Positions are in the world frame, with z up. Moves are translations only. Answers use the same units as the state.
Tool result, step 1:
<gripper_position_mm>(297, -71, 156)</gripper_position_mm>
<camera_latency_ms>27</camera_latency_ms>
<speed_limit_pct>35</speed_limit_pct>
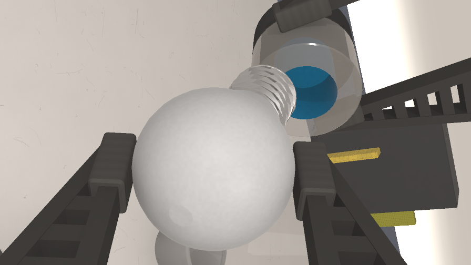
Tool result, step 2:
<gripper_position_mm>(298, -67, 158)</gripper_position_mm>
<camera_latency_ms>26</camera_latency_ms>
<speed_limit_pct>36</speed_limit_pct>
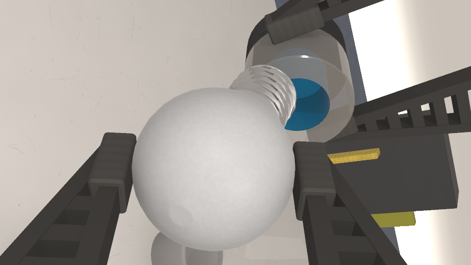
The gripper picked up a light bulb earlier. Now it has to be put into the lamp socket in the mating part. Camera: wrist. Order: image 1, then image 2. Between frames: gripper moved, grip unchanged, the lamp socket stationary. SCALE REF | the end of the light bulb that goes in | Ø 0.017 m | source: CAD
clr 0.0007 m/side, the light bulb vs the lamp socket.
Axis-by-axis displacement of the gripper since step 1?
(1, 4, 2)
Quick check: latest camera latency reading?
26 ms
